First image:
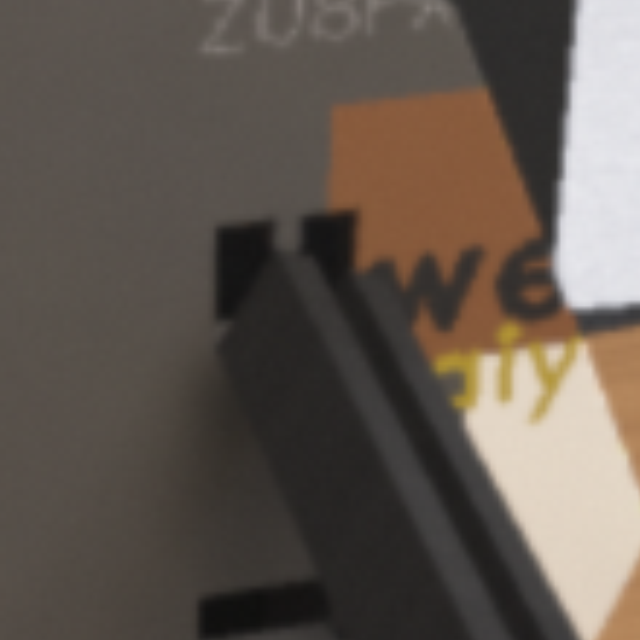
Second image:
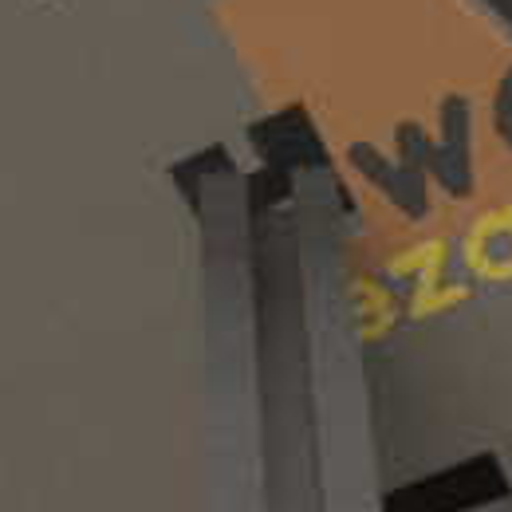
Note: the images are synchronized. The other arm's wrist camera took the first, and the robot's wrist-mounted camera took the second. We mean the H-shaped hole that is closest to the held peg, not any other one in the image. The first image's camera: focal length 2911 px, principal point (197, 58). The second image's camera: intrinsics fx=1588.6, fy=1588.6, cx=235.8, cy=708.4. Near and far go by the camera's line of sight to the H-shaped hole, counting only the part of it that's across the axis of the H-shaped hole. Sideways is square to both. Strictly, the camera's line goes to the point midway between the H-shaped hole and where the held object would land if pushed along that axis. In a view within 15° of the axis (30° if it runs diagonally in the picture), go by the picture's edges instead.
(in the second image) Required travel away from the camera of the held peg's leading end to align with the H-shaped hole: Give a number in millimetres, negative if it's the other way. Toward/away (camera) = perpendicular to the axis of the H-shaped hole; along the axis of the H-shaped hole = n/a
0

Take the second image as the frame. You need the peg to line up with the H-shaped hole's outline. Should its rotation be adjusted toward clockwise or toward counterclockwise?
It should be adjusted toward counterclockwise.

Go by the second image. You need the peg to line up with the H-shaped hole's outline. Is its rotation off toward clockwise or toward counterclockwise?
It's off toward clockwise.

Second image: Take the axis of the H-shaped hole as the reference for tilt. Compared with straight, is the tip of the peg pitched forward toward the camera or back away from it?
The tip is pitched forward toward the camera.

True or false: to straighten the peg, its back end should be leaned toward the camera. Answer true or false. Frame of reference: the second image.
true

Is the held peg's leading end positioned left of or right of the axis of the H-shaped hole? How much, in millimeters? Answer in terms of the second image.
0 mm

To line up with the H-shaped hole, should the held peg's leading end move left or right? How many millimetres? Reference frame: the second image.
0 mm
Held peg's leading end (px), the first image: (298, 310)
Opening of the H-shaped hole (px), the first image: (285, 283)
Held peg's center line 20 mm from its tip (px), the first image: (378, 470)
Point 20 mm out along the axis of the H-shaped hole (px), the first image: (365, 414)
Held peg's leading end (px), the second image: (269, 227)
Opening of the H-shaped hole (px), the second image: (268, 201)
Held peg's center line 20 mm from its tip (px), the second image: (281, 383)
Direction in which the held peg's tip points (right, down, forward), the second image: [-0.03, -0.76, 0.65]
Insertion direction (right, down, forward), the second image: [0.03, -0.69, 0.73]
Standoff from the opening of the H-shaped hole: 4 mm
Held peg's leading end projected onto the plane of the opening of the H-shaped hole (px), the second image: (270, 206)
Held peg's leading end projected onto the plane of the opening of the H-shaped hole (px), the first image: (285, 288)
